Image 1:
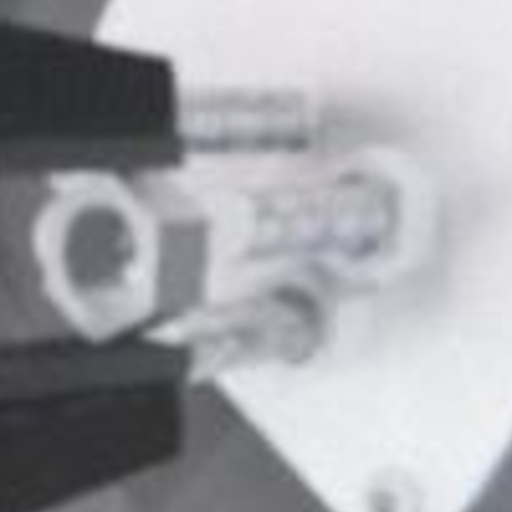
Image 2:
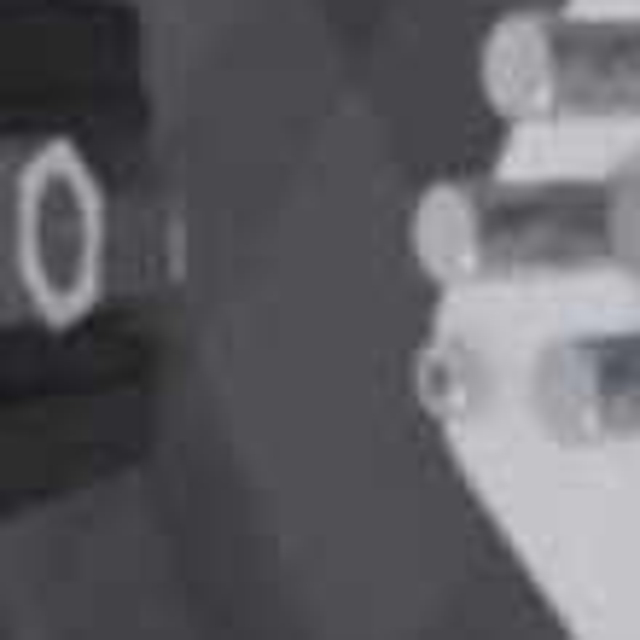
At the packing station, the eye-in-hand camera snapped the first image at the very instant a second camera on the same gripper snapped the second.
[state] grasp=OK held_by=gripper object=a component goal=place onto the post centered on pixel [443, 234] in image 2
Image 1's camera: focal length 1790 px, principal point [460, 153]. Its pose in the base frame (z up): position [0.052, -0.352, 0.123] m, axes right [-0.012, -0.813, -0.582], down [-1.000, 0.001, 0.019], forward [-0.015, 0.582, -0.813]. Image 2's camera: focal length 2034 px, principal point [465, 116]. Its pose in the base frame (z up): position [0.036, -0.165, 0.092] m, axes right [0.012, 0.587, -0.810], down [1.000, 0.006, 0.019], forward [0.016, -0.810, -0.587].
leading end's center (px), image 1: [158, 251]
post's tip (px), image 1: [220, 226]
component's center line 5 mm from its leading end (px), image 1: [101, 256]
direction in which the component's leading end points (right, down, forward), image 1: [0.58, -0.02, 0.81]
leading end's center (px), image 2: [142, 228]
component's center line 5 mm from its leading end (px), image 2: [60, 233]
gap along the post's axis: 14.8 mm
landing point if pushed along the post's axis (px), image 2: [362, 216]
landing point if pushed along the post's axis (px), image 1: [306, 237]
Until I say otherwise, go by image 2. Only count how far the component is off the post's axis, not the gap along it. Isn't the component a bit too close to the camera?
No
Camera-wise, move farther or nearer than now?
Nearer
